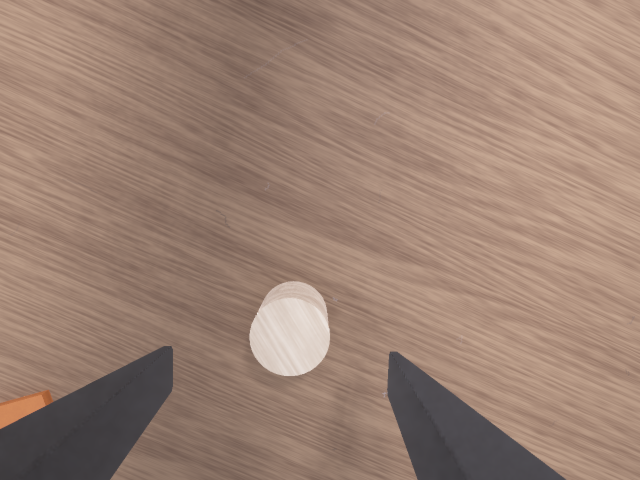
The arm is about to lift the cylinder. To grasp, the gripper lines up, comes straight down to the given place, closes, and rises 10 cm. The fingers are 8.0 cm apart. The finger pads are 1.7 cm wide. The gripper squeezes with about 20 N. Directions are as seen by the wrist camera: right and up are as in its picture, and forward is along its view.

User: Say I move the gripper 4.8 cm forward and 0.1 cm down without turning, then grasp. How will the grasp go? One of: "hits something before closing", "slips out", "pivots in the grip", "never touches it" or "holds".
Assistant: holds
